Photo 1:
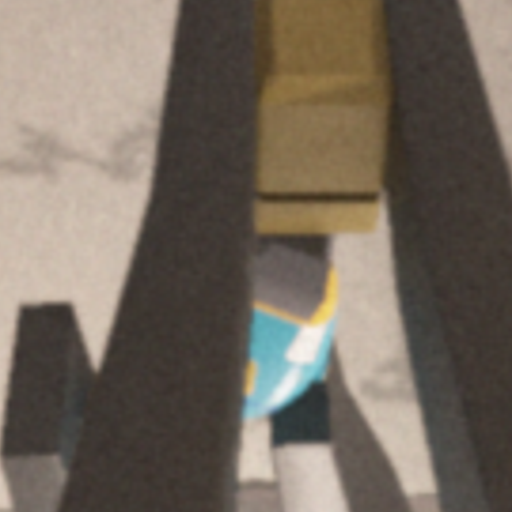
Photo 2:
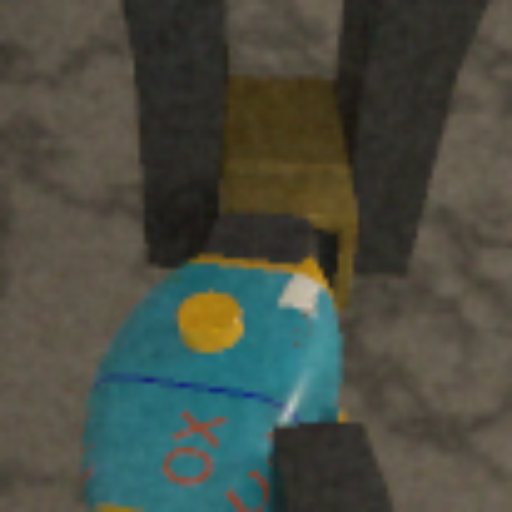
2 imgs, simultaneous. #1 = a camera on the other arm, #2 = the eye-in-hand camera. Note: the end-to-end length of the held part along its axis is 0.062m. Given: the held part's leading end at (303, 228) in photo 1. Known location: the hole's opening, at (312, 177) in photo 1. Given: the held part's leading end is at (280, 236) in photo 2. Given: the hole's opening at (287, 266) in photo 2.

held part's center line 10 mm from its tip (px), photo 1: (270, 275)
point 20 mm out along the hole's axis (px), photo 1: (305, 275)
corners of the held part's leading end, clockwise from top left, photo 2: (249, 210), (305, 216), (311, 261), (256, 255)
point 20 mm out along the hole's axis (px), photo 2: (303, 427)
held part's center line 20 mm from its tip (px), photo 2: (217, 384)
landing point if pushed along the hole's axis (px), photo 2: (279, 227)
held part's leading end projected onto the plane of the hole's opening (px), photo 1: (304, 222)
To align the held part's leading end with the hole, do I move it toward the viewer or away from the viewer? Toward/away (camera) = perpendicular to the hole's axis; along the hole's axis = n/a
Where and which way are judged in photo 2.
away
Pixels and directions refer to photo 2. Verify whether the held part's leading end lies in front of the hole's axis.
yes
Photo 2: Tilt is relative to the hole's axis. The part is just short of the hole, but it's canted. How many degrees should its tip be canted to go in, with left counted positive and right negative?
+18.7°
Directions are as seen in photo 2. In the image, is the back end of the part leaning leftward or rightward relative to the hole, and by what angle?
Leftward, 18.7°
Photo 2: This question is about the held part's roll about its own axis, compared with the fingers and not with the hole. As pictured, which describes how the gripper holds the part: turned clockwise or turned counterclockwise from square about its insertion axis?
It's held turned counterclockwise from square.
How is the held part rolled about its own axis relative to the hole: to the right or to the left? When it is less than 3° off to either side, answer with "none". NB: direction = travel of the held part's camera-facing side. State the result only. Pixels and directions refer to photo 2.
left
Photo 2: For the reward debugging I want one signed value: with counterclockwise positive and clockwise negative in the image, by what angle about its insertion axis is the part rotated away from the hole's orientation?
11.5°
